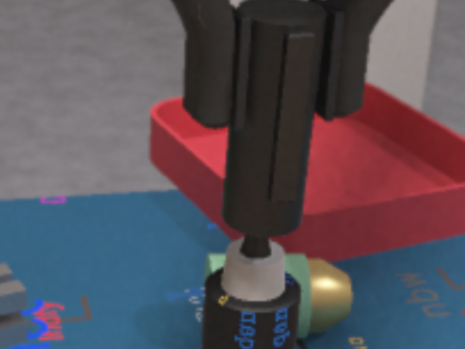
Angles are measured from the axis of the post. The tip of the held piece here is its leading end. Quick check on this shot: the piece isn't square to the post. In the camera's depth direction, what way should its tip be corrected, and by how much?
Toward the camera, 3°

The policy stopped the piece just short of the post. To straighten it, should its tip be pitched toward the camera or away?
Its tip should be pitched toward the camera.
